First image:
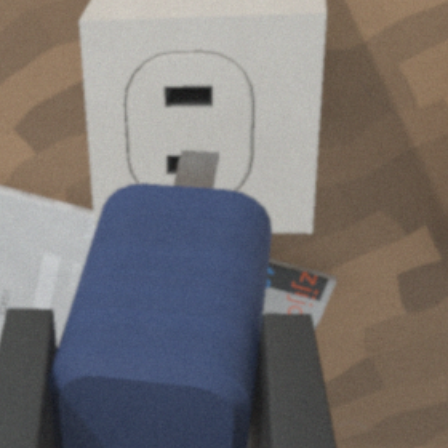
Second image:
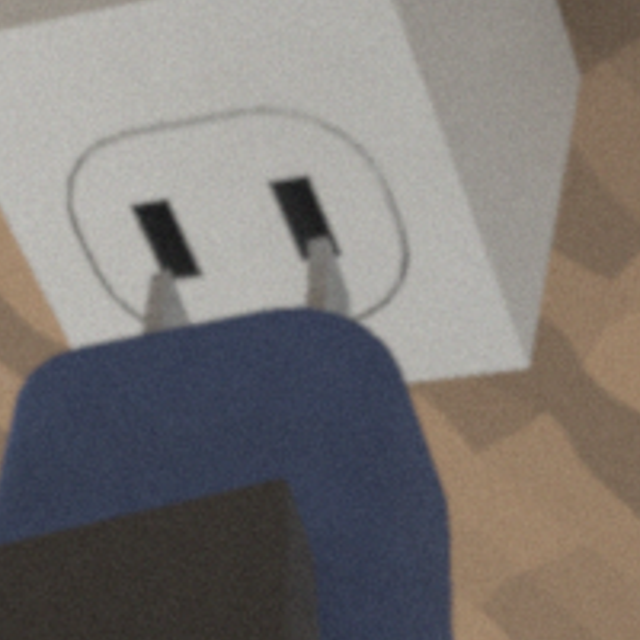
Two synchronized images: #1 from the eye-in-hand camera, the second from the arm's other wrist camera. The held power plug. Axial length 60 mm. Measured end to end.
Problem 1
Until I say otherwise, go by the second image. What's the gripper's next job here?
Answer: Tilt the held power plug's tail end 9° left and 3° farther from the camera, pivoting on its tip. Twist it 3° counterclockwise, as seen from its tail end. Shift the held power plug 3 mm left and 5 mm farther from the camera. Then push it straight in.

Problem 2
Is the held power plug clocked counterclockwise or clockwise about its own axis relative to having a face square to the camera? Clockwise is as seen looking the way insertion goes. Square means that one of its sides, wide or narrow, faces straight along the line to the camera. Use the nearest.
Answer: Counterclockwise
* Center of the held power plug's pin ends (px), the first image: (199, 185)
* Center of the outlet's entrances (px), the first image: (189, 131)
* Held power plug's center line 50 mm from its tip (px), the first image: (156, 390)
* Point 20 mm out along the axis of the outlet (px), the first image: (178, 177)
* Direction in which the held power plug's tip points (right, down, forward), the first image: [0.20, -0.71, 0.67]
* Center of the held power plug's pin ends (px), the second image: (251, 283)
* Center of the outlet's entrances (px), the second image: (235, 230)
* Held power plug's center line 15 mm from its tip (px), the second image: (239, 417)
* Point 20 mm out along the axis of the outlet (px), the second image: (173, 391)
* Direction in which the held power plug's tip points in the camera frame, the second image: [0.07, -0.58, 0.81]
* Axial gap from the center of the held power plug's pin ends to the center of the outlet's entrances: 11 mm
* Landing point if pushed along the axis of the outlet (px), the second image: (282, 195)
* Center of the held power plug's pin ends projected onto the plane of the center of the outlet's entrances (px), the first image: (204, 159)

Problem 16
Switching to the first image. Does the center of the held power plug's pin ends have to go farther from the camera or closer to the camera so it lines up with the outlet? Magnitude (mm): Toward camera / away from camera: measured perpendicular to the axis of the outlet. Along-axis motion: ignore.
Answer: Closer, 5 mm

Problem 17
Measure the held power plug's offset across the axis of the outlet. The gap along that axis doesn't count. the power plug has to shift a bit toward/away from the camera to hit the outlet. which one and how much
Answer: toward, 5 mm
